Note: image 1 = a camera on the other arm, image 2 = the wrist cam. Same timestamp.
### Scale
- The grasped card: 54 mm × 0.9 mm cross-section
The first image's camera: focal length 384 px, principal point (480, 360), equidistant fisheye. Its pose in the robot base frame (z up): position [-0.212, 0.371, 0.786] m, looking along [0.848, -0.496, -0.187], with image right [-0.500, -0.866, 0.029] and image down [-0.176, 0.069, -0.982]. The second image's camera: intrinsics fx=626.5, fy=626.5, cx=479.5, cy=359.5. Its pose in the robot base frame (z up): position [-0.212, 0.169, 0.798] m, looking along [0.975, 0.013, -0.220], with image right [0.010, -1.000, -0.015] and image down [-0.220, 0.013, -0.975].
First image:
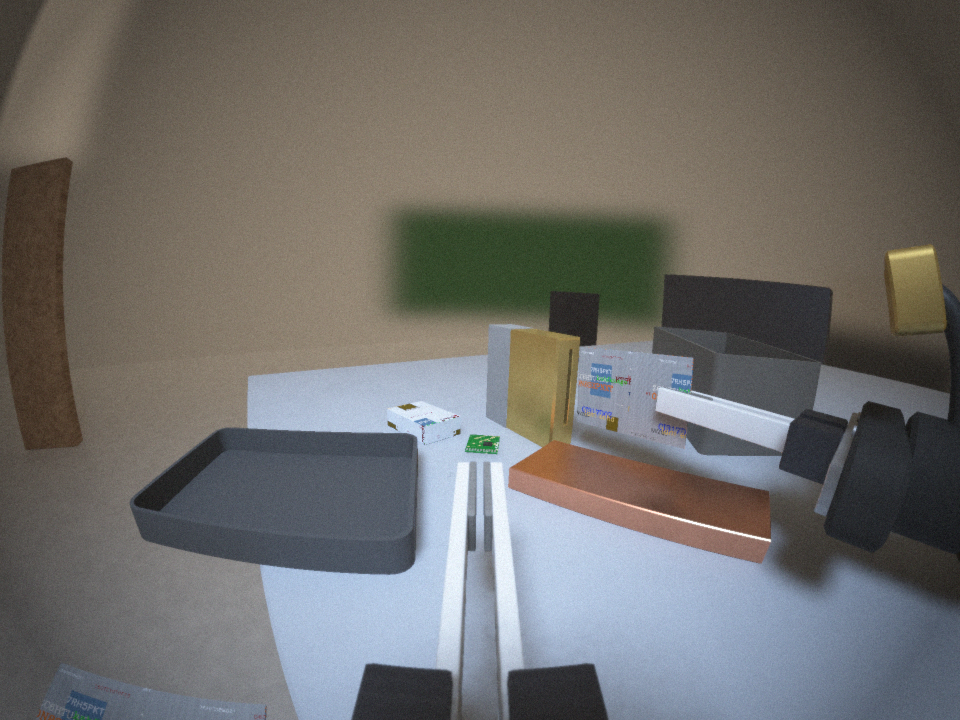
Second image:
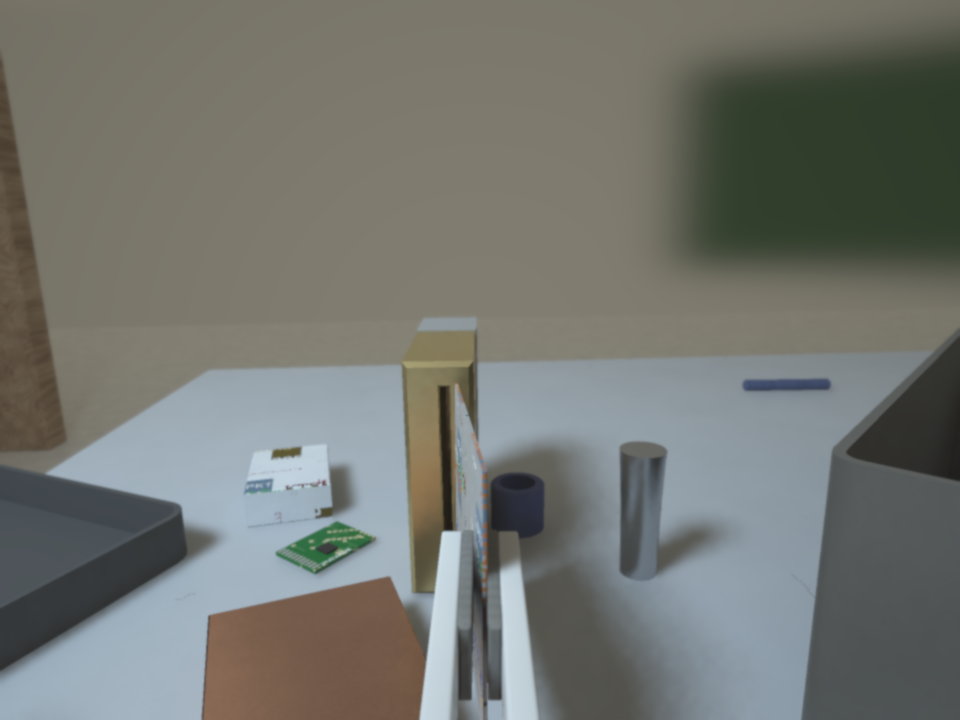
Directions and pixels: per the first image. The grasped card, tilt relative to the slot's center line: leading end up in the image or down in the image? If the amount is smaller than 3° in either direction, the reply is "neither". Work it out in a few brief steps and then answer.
Leading end at (578, 384)
50 mm back along its center line: (638, 395)
If it were straight, that would be at (633, 402)
The difference has a component of 8.2 px up in the image
At about 1.6 px/mm, that's 8.2 / 1.6 = 5.1 mm
Its rear end leans asin(5.1 / 50) = 6° that way, so its leading end points down in the image
Final answer: down

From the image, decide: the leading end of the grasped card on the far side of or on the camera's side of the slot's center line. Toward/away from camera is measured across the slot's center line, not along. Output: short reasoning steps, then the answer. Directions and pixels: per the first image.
The first image: leading end at (578, 384), slot at (568, 388)
The second image: leading end at (457, 466), slot at (446, 469)
Let g be the gap along the axis, d the offset away from the first image's camera, and s the offset downward in the first image
s ≈ -4.4 mm
In the first image it looks 5.9 mm out along the axis: 0.72 g + 0.69 d + 0.01 s = 5.9
In the second image it looks 3.2 mm across the axis (right is positive): 0.98 d - 0.18 s = 3.2
Solving: g = 5.9 mm, d = 2.5 mm
Final answer: far side

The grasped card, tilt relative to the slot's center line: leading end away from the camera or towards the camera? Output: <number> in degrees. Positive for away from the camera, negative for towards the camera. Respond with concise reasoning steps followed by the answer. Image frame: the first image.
If it were straight, the grasped card would be seen about 48° from end-on
It's seen about 52° from end-on
Its rear end leans 52 - 48 = 4° away from the camera, so its leading end points towards the camera
Final answer: -4

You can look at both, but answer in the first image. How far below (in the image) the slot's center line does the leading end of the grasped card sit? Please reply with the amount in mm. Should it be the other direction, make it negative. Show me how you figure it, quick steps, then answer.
Leading end at (578, 384), slot at (568, 388)
Gap along the axis ≈ 5.9 mm
Pushed straight in, it lands at (572, 382)
Its miss has a component of 6.2 px up in the image
Scale that way ≈ 1.39 px/mm
Offset = 6.2 / 1.39 = 4.5 mm
Final answer: -4.5

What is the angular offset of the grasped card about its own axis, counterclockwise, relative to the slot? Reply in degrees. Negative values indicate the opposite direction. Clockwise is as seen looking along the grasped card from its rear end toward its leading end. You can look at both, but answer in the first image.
-1

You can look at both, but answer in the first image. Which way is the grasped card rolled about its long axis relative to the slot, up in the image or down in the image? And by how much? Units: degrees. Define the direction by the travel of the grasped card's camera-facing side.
up, 1°
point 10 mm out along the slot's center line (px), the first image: (578, 391)
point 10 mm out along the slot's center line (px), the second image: (444, 482)
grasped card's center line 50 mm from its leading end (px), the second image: (469, 531)
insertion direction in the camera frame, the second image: [0.00, -0.22, 0.98]
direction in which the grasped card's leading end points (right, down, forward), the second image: [-0.10, -0.14, 0.98]
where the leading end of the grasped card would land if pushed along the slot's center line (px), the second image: (457, 459)

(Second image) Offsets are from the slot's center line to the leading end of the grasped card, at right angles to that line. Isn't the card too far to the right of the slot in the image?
Yes

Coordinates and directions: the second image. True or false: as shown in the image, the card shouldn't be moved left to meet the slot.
False
